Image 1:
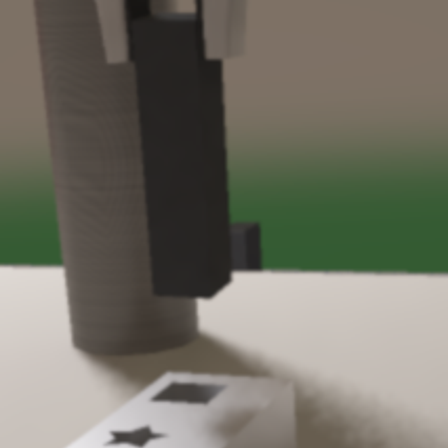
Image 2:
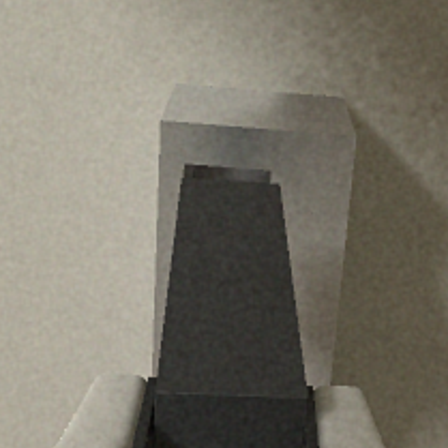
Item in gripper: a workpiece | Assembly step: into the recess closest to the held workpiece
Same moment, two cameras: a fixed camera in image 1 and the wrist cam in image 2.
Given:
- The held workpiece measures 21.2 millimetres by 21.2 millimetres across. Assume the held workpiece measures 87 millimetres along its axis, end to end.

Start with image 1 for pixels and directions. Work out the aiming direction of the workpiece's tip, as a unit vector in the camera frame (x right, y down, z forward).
[0.04, 0.89, 0.46]
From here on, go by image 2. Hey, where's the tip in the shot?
(228, 225)
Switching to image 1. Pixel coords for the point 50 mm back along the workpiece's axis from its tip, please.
(184, 138)
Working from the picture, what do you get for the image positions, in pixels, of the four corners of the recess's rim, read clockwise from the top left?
(147, 400), (172, 381), (229, 385), (206, 404)
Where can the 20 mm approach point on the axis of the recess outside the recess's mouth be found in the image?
(184, 337)
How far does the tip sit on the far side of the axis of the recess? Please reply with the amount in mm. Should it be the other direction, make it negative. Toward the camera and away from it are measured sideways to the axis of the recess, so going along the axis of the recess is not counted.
6
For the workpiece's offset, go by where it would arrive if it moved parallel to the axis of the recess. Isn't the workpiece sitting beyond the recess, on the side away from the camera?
Yes
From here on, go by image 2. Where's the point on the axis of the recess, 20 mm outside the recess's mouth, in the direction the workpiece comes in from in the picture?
(222, 234)
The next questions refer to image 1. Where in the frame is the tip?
(193, 288)
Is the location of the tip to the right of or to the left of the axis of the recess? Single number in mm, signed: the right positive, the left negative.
4
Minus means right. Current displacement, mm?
-4 mm
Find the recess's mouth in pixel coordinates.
(188, 392)
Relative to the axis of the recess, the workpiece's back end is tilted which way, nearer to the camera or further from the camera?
nearer
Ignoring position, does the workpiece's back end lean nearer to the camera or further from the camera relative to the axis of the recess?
nearer
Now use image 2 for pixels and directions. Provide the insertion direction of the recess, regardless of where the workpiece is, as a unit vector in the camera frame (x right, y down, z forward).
[-0.07, -0.38, 0.92]
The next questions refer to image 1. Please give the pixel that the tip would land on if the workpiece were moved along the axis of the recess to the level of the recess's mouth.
(200, 386)
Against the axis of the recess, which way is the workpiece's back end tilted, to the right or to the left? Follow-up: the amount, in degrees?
0 deg
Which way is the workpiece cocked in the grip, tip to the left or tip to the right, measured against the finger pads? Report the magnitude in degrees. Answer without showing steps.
left, 2 deg
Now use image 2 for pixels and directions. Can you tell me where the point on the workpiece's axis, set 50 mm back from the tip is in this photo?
(228, 334)
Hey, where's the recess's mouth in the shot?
(225, 208)
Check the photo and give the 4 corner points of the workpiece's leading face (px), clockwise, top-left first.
(181, 177), (279, 183), (272, 271), (178, 266)
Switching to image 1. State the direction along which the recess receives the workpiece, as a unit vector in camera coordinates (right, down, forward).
[0.05, 0.92, 0.40]
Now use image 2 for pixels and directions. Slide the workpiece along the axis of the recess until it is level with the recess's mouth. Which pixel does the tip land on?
(232, 181)
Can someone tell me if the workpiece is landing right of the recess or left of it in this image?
It's landing right of it.
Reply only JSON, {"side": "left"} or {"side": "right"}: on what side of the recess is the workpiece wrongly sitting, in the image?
{"side": "right"}
